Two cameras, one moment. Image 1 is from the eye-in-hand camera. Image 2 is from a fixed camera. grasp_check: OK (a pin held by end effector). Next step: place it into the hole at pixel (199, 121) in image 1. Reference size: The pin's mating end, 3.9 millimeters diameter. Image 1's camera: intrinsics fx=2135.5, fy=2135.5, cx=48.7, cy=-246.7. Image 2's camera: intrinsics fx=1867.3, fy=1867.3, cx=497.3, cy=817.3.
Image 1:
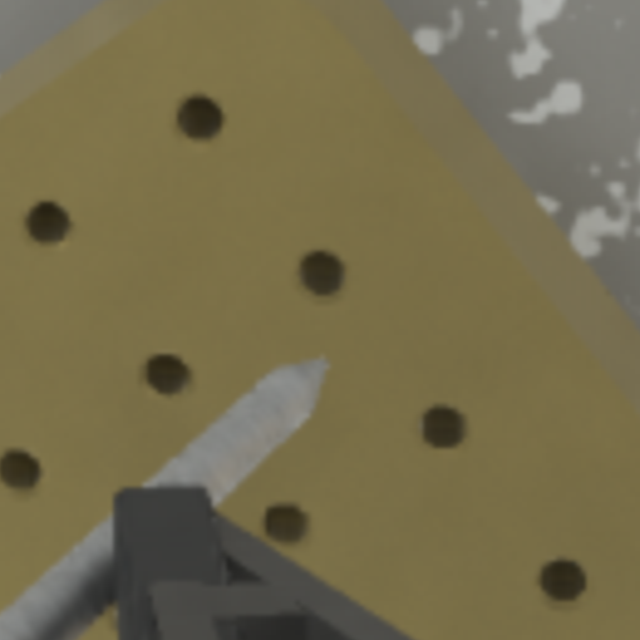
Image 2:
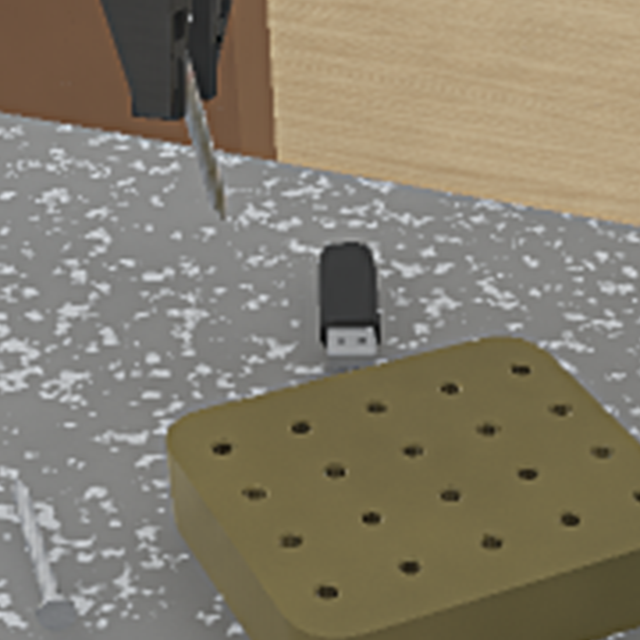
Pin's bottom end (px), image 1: (324, 361)
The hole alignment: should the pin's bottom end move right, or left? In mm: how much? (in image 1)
Left, 14.4 mm
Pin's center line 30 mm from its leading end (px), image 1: (118, 553)
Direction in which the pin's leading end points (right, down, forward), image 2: [0.07, 0.42, 0.90]
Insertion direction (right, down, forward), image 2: [-0.03, 0.70, 0.71]
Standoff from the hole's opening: 46.6 mm
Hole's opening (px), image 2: (222, 447)
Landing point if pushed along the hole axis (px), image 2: (239, 410)
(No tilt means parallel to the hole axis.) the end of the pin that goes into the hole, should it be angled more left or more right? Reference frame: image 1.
left
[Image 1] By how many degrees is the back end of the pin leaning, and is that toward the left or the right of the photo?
20°, toward the left.
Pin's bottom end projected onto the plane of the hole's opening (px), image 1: (357, 127)
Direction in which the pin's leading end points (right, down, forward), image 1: [0.52, -0.14, 0.84]
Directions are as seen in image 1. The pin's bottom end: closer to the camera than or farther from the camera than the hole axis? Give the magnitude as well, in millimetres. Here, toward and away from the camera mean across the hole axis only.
Closer, 3.4 mm
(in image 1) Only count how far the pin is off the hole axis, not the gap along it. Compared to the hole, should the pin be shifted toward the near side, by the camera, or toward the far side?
Toward the far side, 3.4 mm.
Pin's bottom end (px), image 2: (223, 219)
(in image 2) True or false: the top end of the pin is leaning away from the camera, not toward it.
False
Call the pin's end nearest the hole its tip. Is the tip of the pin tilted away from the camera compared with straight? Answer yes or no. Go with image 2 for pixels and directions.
yes
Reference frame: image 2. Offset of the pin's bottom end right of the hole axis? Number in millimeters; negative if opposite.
4.5
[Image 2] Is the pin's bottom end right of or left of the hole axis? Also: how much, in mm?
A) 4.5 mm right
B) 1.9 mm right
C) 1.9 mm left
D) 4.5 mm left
A
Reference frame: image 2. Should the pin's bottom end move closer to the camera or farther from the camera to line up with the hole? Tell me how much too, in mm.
Closer, 14.1 mm
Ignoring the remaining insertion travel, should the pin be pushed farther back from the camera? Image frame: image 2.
No.
